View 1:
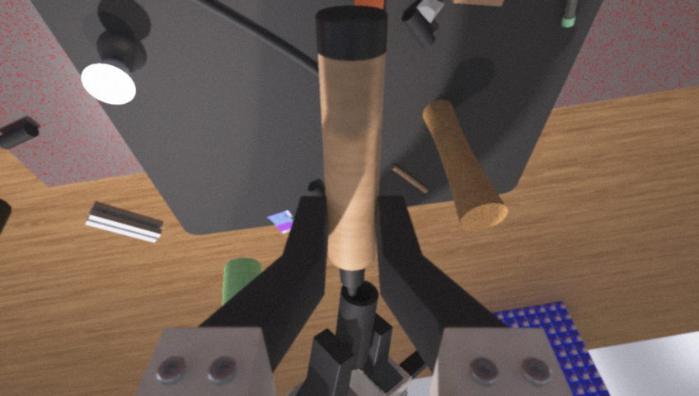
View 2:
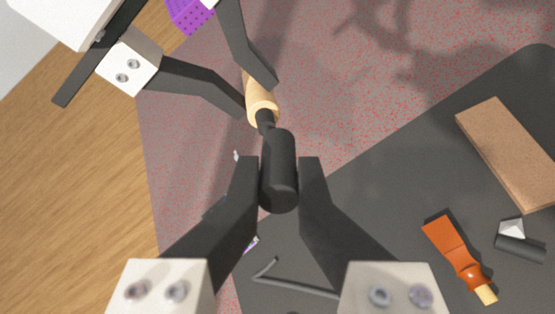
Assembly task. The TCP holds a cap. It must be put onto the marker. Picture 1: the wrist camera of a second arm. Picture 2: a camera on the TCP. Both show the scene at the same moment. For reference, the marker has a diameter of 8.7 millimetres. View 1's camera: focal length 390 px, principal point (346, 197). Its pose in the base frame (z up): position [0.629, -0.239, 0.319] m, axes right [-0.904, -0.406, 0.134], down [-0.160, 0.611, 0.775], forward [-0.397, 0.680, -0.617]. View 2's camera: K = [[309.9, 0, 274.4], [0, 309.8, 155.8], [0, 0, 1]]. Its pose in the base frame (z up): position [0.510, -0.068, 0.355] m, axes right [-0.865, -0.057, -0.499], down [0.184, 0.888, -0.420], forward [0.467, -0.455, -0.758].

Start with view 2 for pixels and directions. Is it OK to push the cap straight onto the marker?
Not yet. Tilt the cap's tail end 9 degrees right and 2 degrees away from the camera, pivoting on its leading end. Move the cap 4 mm left and 1 mm towards the camera. Then push it straight on.
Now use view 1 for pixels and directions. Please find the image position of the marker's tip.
(352, 293)
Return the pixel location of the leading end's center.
(359, 291)
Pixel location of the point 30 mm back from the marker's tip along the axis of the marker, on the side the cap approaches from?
(352, 345)
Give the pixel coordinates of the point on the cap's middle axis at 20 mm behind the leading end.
(353, 332)
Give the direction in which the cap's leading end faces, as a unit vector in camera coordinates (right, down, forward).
[0.10, -0.87, -0.49]
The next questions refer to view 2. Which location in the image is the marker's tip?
(269, 139)
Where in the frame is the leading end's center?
(278, 141)
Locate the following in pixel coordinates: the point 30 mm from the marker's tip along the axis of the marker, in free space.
(280, 190)
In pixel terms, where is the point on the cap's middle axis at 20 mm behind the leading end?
(278, 173)
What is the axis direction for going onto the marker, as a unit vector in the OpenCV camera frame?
[-0.14, -0.61, 0.78]
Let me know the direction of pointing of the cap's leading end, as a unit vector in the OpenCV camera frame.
[0.02, -0.61, 0.79]
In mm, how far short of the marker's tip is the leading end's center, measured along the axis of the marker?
2 mm
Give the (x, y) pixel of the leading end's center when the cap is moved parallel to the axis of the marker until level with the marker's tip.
(278, 138)
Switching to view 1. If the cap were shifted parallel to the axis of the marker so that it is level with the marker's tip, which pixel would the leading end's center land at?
(359, 288)
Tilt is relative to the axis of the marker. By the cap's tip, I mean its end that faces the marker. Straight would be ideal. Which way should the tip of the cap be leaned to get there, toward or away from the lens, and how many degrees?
Toward the lens, 7°
